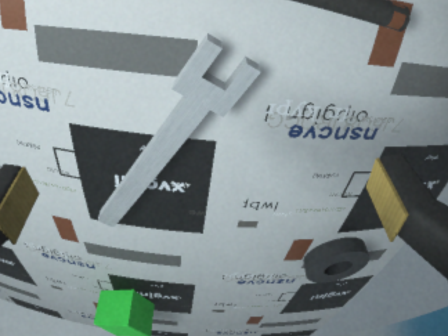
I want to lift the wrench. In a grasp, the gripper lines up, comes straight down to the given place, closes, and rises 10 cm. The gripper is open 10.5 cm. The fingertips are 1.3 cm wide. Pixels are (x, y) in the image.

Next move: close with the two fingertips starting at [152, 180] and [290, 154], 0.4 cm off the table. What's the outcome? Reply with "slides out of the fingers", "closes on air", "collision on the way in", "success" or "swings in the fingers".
collision on the way in
